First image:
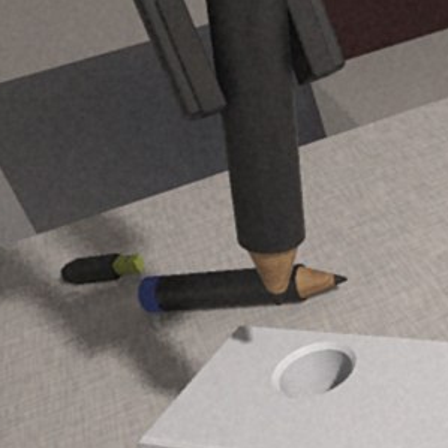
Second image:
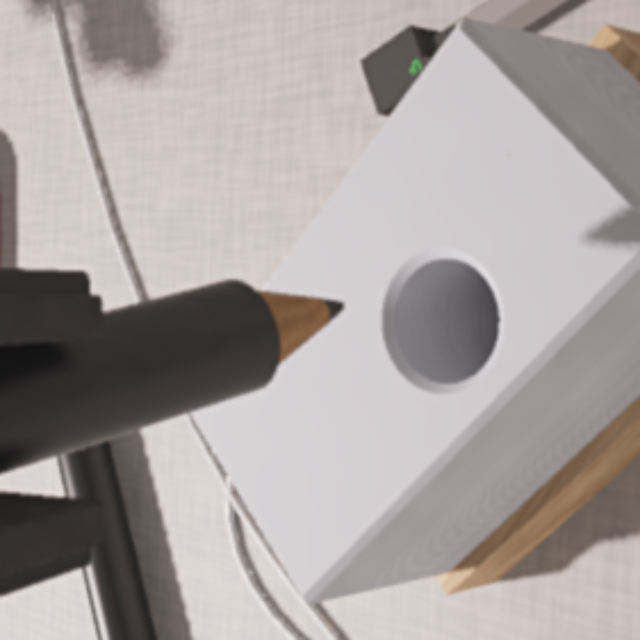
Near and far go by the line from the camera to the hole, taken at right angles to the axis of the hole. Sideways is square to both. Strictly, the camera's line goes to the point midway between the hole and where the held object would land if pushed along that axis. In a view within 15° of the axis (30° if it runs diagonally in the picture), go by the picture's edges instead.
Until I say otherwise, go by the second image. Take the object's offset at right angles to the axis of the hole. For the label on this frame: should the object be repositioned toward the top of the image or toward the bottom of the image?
Bottom
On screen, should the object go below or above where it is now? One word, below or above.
below
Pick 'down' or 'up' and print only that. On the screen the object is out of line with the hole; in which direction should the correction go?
down
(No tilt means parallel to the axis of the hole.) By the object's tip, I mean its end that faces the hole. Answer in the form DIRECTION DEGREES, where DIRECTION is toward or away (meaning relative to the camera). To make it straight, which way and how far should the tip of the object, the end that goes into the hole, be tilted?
away 5
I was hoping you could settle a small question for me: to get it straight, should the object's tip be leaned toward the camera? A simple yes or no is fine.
No
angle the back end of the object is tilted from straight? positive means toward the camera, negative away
-5°
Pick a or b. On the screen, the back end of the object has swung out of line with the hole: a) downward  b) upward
a
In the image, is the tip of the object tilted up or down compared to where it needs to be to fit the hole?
up
